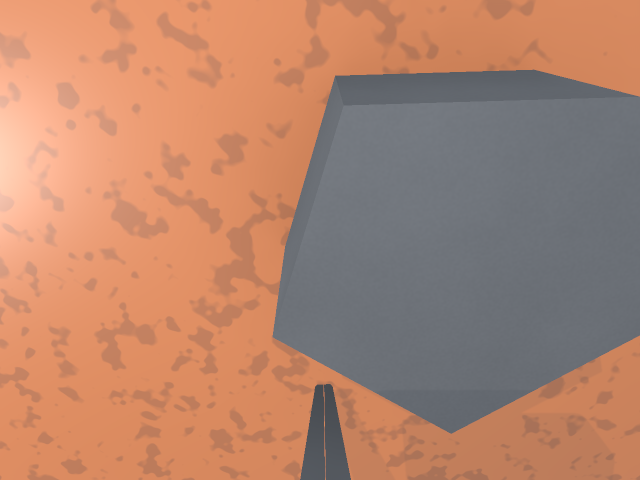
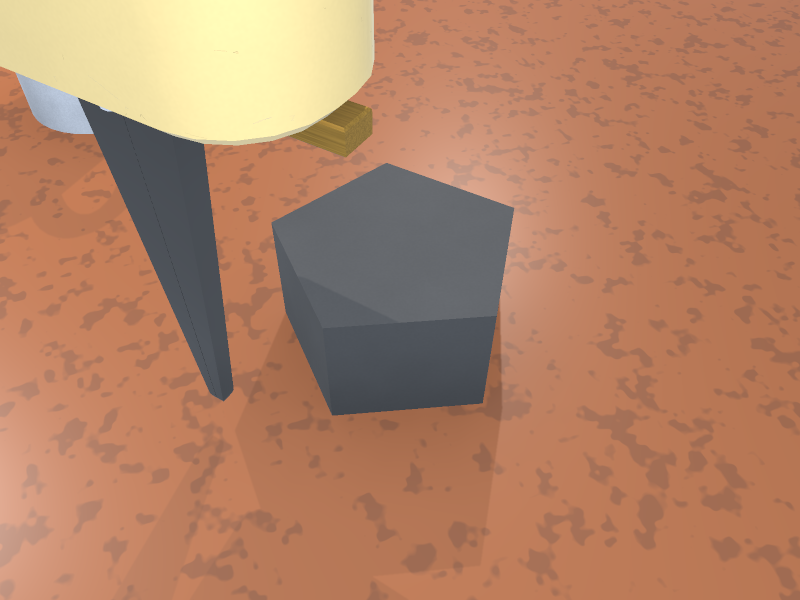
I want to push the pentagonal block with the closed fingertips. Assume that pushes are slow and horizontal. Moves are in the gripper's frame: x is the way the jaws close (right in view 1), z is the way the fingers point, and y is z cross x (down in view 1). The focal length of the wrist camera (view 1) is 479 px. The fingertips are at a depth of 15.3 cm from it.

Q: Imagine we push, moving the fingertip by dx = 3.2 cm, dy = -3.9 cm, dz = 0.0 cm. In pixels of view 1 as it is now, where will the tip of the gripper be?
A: [436, 281]

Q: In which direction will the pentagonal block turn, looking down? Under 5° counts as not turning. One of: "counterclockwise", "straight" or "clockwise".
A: counterclockwise

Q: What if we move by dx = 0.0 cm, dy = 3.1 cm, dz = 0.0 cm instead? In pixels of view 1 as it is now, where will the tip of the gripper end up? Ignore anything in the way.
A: [324, 457]

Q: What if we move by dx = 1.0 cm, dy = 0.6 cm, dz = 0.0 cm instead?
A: [355, 402]
